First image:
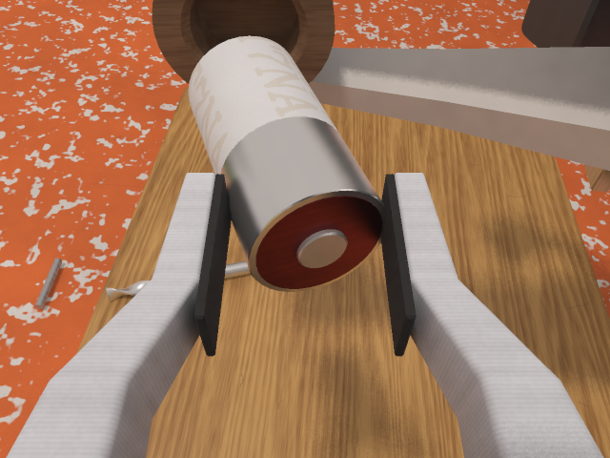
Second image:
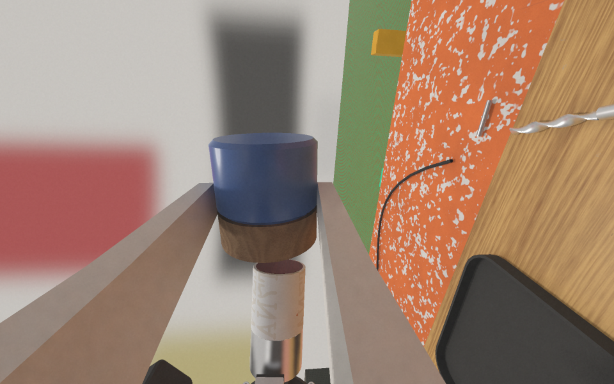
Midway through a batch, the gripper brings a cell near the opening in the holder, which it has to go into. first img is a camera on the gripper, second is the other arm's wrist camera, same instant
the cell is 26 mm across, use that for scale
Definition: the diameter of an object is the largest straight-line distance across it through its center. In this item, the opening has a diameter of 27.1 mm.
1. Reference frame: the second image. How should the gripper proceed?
Tilt the cell's tail end 5.0° right and 17.7° farther from the camera, pivoting on its tip. Move the cell 3.8 mm left and 0.7 mm farther from the camera. Then push it straight in.
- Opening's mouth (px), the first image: (244, 32)
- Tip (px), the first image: (244, 88)
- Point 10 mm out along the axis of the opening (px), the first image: (242, 55)
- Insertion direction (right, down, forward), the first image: [-0.03, -0.79, 0.61]
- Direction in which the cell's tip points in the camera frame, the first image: [-0.34, -0.71, 0.61]
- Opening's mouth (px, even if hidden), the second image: (270, 235)
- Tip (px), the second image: (279, 265)
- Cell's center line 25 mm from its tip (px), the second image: (277, 314)
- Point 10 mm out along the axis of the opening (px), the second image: (271, 253)
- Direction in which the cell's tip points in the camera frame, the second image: [0.04, -1.00, -0.01]
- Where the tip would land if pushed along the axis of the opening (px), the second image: (278, 235)
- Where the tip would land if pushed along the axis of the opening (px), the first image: (247, 46)
